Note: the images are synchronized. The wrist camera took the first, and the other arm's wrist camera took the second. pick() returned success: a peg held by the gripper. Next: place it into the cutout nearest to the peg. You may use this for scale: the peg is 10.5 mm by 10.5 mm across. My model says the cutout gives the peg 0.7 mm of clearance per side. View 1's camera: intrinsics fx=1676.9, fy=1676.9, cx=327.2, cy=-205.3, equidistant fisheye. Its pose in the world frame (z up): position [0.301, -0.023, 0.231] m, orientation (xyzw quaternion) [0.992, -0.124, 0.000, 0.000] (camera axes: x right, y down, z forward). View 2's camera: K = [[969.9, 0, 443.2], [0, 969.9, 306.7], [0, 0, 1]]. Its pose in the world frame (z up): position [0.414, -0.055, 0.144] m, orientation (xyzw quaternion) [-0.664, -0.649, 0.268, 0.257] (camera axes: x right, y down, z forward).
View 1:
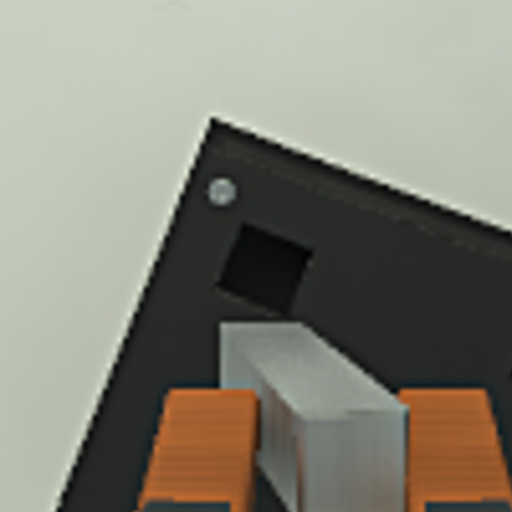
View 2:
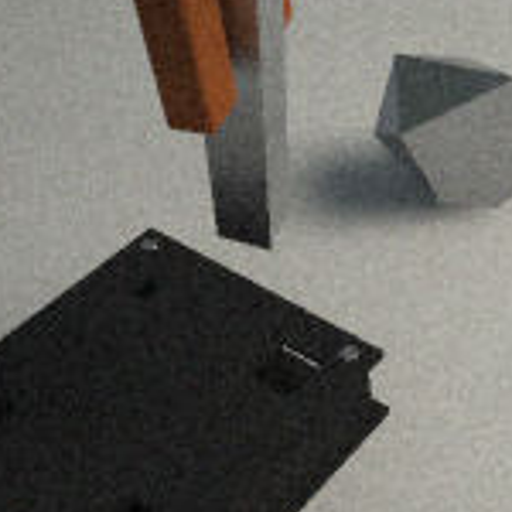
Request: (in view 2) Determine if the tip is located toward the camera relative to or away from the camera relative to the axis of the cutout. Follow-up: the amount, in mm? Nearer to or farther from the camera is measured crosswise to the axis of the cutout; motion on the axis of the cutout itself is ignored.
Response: 1.1 mm toward

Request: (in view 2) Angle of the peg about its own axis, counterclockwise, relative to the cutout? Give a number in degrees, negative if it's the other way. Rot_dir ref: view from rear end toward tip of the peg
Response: 22

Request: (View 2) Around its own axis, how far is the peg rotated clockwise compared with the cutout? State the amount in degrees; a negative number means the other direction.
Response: -22

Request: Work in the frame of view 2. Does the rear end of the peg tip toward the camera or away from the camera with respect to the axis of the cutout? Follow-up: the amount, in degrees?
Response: 14° toward
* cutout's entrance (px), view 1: (264, 271)
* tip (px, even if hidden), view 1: (259, 361)
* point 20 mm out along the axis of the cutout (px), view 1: (259, 310)
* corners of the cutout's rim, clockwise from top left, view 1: (242, 223), (314, 251), (286, 319), (214, 291)
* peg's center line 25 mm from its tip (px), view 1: (287, 393)
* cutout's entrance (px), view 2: (285, 367)
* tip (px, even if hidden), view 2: (253, 224)
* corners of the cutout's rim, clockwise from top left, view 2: (247, 373), (283, 340), (323, 362), (287, 396)
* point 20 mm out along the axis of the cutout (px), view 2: (272, 305)
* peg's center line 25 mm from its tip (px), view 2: (247, 136)
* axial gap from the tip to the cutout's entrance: 43.6 mm
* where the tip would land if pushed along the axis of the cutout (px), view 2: (285, 371)
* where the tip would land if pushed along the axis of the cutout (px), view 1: (270, 269)
